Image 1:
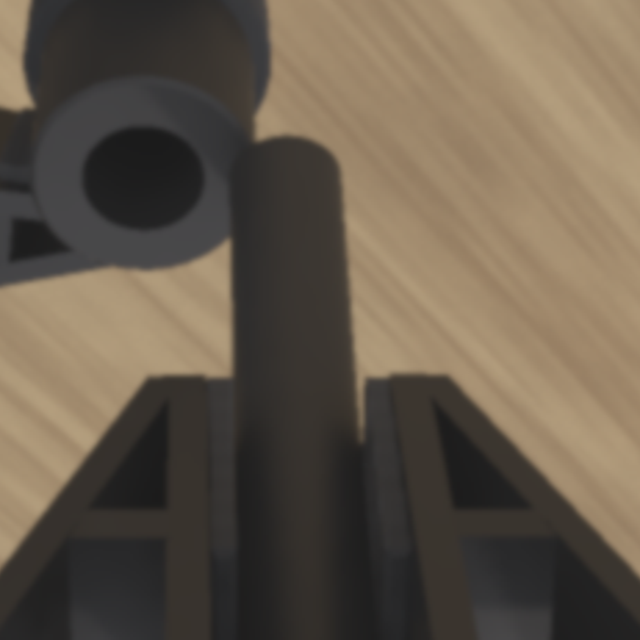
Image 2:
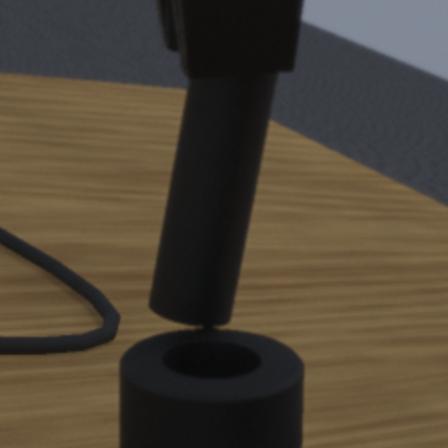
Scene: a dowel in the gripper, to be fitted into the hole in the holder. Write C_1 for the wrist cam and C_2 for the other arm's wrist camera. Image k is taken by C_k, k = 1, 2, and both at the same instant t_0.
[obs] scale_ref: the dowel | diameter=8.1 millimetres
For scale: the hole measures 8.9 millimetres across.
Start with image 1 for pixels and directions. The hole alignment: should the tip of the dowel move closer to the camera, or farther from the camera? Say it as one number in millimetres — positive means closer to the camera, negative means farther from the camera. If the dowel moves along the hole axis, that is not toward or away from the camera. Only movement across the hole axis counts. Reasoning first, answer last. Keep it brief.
Image 1: tip at (285,177), hole at (143,178)
Image 2: tip at (189,311), hole at (211,359)
Let g be the gap along the axis, d the offset away from image 1's camera, and s the offset to the right in image 1
s ≈ 10.2 mm
In image 1 it looks -0.4 mm out along the axis: 0.54 g + 0.84 d - 0.05 s = -0.4
In image 2 it looks 4.5 mm out along the axis: 0.93 g + 0.06 d + 0.37 s = 4.5
Solving: g = 0.8 mm, d = -0.4 mm
Answer: -0.4
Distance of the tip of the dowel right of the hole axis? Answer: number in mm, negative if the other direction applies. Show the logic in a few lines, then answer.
Tip at (285,177), hole at (143,178)
Gap along the axis ≈ 0.8 mm
Pushed straight in, it lands at (285,171)
Its miss has a component of 142.0 px right
Scale that way ≈ 13.94 px/mm
Offset = 142.0 / 13.94 = 10.2 mm
Answer: 10.2
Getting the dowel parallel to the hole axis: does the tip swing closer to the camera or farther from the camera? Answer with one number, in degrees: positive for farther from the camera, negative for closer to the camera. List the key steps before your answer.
If it were straight, the dowel would be seen about 33° from end-on
It's seen about 43° from end-on
Its tail end leans 43 - 33 = 10° farther from the camera, so its tip points closer to the camera
Answer: 10
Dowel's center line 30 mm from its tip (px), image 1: (300,515)
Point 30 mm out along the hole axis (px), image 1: (133,452)
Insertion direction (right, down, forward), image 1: [0.01, -0.42, 0.91]
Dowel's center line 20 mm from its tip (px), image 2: (227,109)
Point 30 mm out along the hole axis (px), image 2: (215,27)
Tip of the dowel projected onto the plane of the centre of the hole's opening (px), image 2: (189,319)
